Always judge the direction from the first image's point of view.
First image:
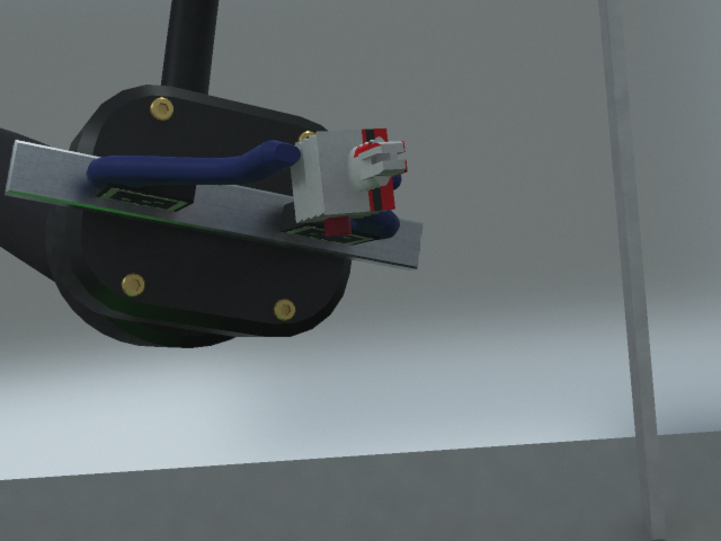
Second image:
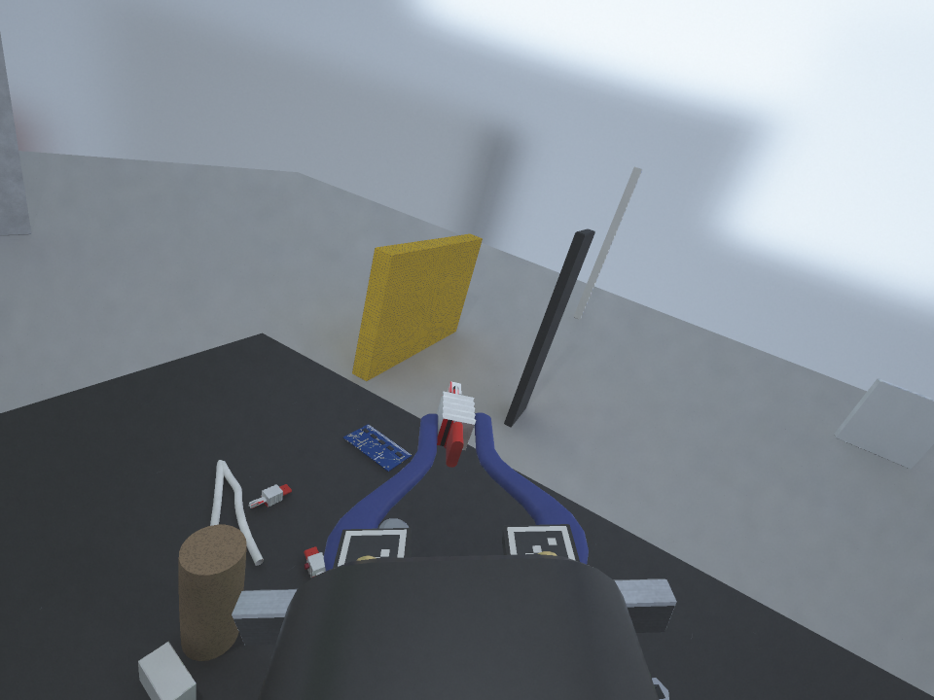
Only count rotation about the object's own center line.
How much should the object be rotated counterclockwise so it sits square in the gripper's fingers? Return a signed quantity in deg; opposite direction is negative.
-15

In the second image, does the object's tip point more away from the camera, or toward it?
Away

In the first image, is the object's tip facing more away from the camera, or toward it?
Toward

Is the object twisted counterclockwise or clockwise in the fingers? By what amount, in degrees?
Counterclockwise, 15°
